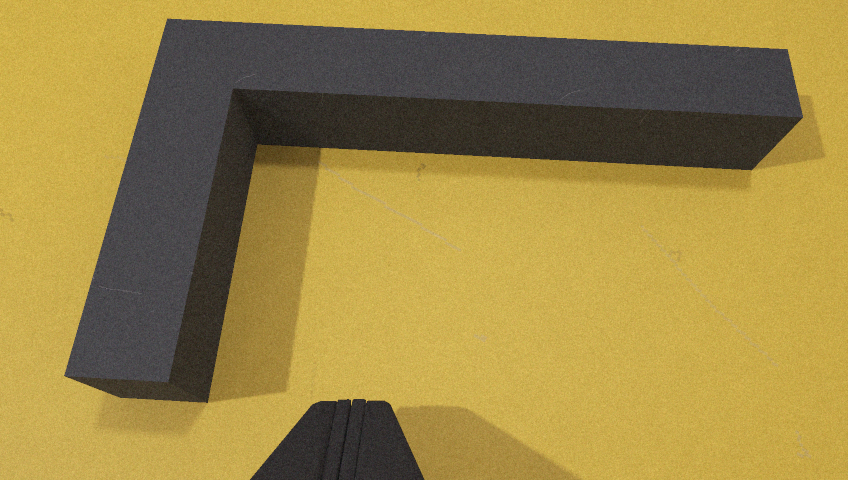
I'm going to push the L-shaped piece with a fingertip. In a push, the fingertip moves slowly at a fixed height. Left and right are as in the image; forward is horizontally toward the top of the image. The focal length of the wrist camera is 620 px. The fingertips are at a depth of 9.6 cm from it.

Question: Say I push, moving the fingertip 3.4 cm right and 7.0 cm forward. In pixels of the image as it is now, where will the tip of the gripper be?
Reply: (538, 52)

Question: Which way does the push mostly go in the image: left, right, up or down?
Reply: up

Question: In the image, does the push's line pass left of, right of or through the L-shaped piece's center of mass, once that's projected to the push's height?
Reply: Right of it

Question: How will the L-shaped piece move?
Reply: It slides, and turns counterclockwise by about 15° (seen from above).
